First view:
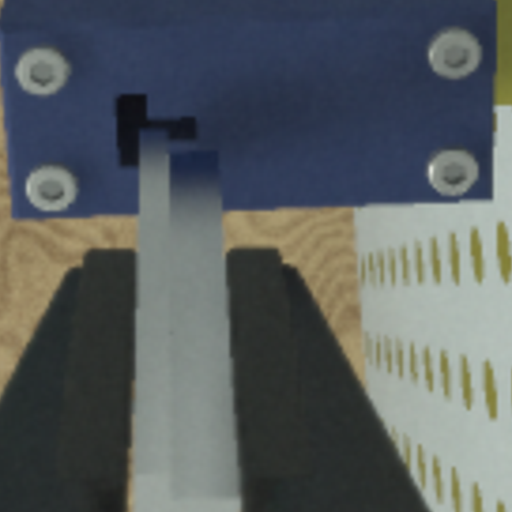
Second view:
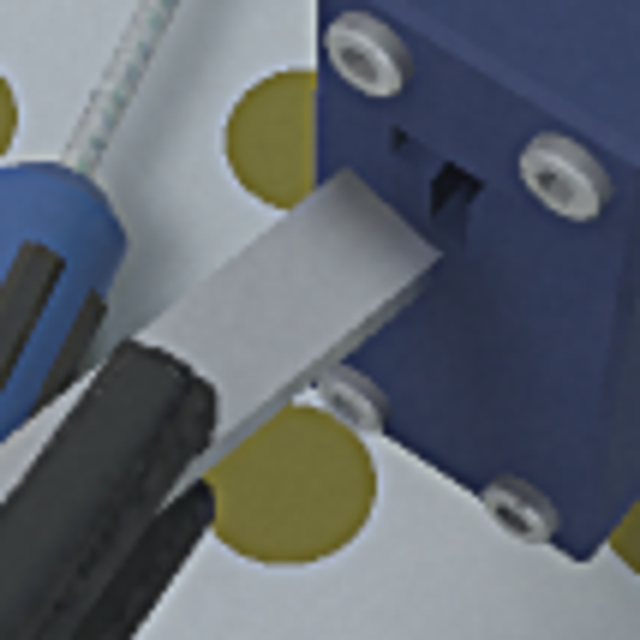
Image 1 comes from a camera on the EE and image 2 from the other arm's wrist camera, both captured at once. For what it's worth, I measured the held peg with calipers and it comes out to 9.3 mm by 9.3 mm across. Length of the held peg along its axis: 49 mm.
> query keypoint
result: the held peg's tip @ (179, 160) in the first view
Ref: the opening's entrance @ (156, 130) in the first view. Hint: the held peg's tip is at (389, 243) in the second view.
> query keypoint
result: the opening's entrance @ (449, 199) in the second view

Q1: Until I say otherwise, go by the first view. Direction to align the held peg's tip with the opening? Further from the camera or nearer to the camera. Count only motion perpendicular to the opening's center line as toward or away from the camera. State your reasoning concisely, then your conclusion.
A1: The first view: tip at (179, 160), opening at (156, 130)
The second view: tip at (389, 243), opening at (449, 199)
Let g be the gap along the axis, d the offset away from the first view's camera, and s the offset to the right in the first view
s ≈ 2.8 mm
In the first view it looks 3.5 mm out along the axis: 0.45 g + 0.89 d - 0.02 s = 3.5
In the second view it looks 4.9 mm out along the axis: 0.9 g + 0.11 d + 0.42 s = 4.9
Solving: g = 3.9 mm, d = 2.0 mm
So: nearer

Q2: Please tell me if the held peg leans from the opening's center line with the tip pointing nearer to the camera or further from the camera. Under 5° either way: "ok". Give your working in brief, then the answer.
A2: Tip at (179, 160)
30 mm back along its center line: (183, 348)
If it were straight, that would be at (181, 304)
The difference has a component of 46.7 px further from the camera
At about 8.74 px/mm, that's 46.7 / 8.74 = 5.3 mm
Its tail end leans asin(5.3 / 30) = 10° that way, so its tip points nearer to the camera
So: nearer

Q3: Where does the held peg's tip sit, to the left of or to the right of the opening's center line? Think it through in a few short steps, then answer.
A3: Tip at (179, 160), opening at (156, 130)
Gap along the axis ≈ 3.9 mm
Pushed straight in, it lands at (179, 145)
Its miss has a component of 22.5 px to the right
Scale that way ≈ 8.16 px/mm
Offset = 22.5 / 8.16 = 2.8 mm
So: right
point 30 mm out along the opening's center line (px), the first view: (153, 265)
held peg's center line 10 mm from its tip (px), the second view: (283, 330)
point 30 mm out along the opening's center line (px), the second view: (181, 519)
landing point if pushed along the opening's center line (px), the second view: (423, 203)
